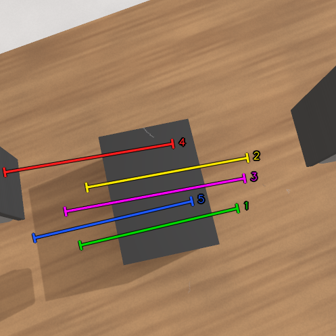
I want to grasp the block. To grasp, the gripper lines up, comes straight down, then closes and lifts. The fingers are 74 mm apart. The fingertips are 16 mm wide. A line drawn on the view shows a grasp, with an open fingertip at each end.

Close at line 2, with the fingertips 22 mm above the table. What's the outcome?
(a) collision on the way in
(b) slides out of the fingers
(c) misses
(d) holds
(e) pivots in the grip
d
